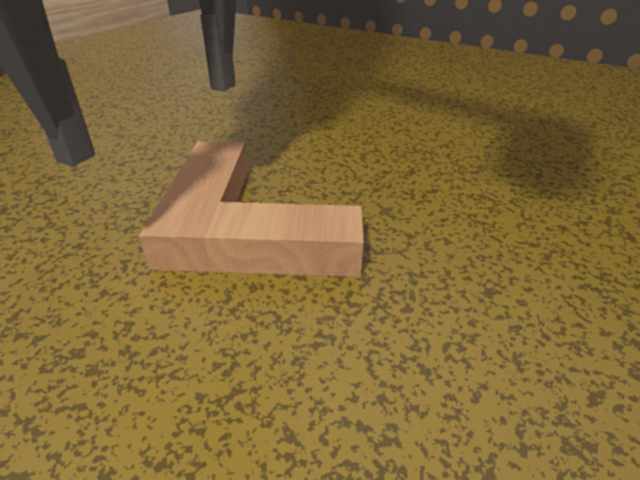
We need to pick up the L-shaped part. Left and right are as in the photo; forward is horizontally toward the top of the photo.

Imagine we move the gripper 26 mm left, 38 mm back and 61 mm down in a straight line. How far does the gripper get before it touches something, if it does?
About 54 mm
